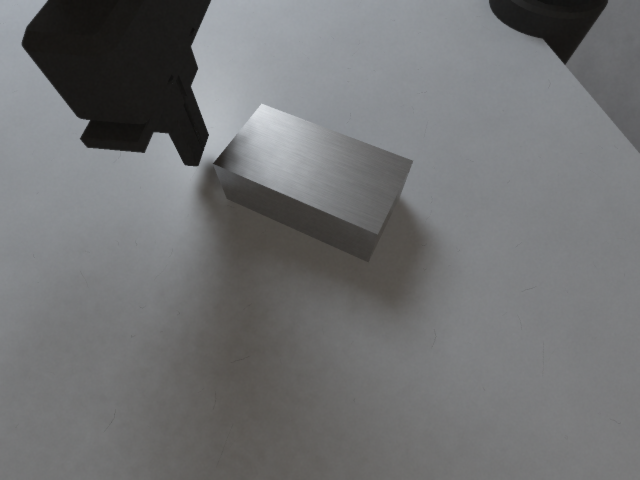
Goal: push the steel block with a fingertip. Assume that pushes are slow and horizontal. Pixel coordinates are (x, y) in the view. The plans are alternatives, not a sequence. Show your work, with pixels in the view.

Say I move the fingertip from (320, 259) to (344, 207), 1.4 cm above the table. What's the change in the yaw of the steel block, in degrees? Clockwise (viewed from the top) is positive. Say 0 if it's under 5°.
Center of mass: (313, 181)
Looking along the push, its line passes 2.2 cm right of the center of mass.
Pushing on the right turns it counterclockwise.
Answer: -29

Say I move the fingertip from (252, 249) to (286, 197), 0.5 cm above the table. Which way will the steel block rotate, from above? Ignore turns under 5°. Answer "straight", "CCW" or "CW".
Center of mass: (313, 181)
Looking along the push, its line passes 1.3 cm left of the center of mass.
Pushing on the left turns it clockwise.
Answer: CW

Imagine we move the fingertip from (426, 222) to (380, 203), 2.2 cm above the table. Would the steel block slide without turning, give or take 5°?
Center of mass: (313, 181)
Looking along the push, its line passes 0.1 cm left of the center of mass.
That leaves almost no lever to turn it.
Answer: Yes.
